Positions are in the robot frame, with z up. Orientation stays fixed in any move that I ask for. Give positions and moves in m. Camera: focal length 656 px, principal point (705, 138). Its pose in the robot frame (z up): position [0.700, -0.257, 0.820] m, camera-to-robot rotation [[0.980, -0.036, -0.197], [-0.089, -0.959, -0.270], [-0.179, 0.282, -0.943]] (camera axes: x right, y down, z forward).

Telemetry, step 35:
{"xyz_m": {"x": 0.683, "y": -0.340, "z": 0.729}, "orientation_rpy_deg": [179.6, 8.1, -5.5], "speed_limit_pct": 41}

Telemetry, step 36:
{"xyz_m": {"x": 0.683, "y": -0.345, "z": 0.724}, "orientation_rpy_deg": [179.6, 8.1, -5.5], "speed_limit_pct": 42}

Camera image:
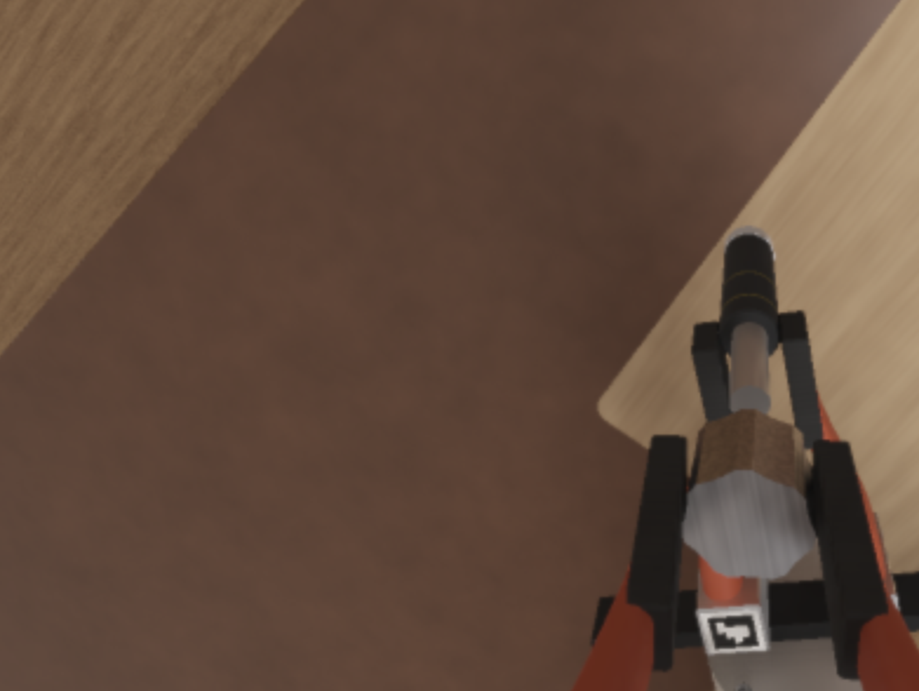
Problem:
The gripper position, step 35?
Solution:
{"x": 0.683, "y": -0.340, "z": 0.729}
